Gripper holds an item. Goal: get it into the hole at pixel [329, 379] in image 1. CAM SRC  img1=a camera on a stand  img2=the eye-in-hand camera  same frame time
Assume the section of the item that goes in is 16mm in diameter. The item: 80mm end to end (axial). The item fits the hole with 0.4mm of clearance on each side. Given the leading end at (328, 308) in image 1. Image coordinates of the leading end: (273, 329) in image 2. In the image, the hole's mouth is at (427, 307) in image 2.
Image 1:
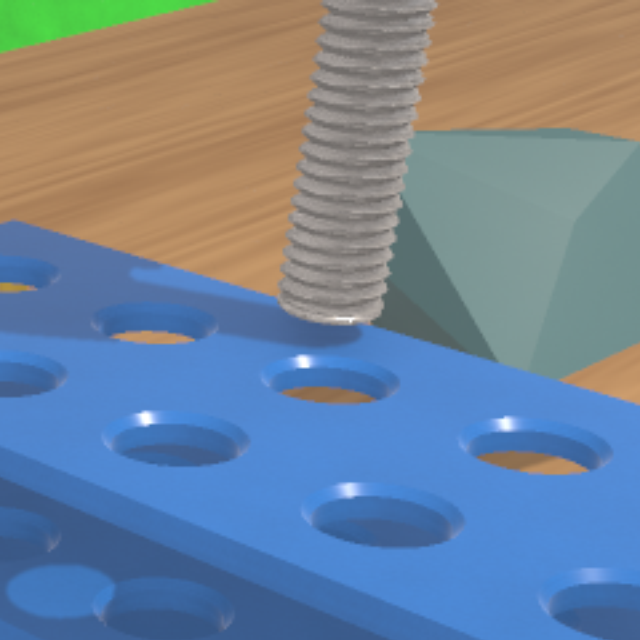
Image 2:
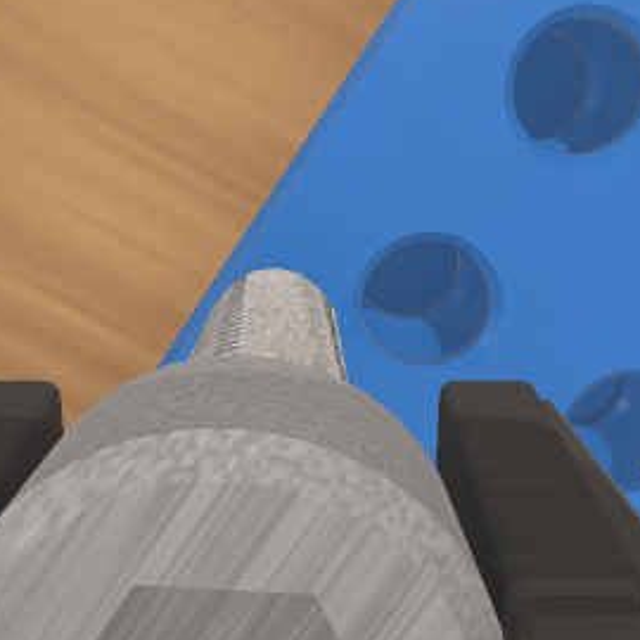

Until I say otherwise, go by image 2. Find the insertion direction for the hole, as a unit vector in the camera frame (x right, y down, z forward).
[0.00, -0.24, 0.97]
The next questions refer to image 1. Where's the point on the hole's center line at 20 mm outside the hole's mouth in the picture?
(344, 241)
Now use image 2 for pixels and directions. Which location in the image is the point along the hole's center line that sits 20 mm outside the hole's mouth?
(450, 351)
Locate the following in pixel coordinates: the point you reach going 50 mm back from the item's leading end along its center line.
(253, 471)
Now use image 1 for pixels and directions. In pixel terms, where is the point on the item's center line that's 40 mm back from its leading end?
(374, 35)
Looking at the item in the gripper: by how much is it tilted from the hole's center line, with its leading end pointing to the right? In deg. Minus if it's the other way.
-3
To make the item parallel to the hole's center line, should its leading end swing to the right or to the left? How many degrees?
right, 3°
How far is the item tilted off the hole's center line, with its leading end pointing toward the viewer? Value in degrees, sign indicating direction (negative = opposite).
-1
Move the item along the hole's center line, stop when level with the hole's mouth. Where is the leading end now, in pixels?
(325, 333)
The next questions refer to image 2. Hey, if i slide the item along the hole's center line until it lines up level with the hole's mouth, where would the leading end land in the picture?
(274, 321)
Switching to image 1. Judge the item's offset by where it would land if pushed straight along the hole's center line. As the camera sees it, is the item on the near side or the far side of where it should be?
the far side
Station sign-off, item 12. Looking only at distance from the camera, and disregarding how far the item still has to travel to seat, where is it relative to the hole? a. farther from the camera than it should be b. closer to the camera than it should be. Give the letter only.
a
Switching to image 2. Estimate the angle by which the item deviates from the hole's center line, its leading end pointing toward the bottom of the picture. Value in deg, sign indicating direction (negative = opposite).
3
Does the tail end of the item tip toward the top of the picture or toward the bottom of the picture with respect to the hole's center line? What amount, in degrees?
up, 3°
